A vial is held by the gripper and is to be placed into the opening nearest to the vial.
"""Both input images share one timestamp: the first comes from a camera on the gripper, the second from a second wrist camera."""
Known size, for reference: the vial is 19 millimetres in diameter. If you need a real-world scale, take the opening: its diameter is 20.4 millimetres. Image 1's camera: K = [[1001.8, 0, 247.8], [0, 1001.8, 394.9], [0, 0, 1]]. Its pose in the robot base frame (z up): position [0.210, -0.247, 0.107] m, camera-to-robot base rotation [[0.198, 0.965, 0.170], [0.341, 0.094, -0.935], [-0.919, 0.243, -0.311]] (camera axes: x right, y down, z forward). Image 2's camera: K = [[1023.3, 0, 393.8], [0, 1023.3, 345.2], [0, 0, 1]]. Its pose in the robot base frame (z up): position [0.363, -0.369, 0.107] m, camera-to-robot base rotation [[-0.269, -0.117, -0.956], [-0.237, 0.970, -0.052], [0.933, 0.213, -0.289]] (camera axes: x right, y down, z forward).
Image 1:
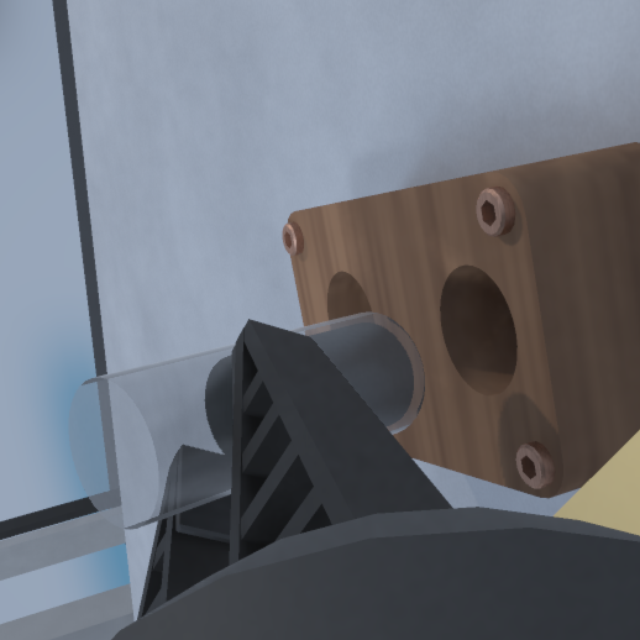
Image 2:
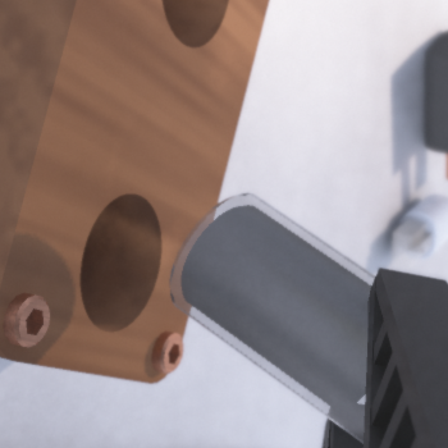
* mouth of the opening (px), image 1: (476, 331)
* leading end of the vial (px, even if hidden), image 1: (379, 372)
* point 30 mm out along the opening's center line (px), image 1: (298, 377)
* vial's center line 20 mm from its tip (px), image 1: (285, 401)
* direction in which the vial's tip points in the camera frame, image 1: [0.74, -0.21, 0.63]
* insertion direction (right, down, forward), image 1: [0.92, -0.24, 0.31]
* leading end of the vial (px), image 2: (213, 248)
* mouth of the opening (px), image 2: (123, 263)
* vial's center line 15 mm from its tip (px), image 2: (297, 308)
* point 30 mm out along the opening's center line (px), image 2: (311, 305)
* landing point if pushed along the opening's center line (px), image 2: (119, 229)
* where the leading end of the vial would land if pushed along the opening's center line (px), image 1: (464, 349)
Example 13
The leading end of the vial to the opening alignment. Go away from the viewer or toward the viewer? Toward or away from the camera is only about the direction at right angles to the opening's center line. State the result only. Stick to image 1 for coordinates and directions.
toward
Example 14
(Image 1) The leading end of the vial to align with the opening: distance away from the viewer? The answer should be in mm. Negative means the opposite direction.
-4.9
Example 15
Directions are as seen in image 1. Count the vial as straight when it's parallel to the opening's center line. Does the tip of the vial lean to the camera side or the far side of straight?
It leans to the far side, by 21°.
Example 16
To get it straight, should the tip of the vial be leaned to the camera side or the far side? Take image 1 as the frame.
Lean it 21° to the camera side.
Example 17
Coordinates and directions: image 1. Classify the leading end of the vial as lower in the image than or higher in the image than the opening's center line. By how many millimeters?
lower, 2.3 mm
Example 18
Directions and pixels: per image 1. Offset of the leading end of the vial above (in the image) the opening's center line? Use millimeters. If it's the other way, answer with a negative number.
-2.3
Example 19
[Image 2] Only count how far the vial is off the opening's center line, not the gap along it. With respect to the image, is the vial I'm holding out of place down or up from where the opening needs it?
up
